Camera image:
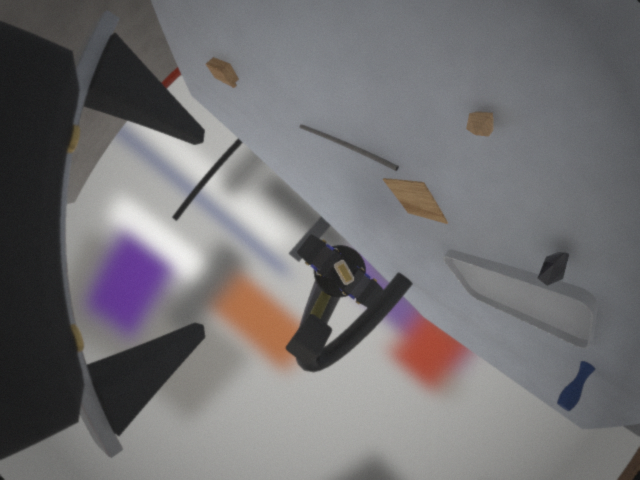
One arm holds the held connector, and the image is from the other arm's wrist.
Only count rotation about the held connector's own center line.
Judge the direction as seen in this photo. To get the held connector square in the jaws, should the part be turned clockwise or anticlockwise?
anticlockwise
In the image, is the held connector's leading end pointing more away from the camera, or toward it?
toward
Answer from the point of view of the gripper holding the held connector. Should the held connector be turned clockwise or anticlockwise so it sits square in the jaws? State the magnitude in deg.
clockwise, 23.2°
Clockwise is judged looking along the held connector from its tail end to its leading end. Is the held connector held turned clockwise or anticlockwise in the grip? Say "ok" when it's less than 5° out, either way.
anticlockwise
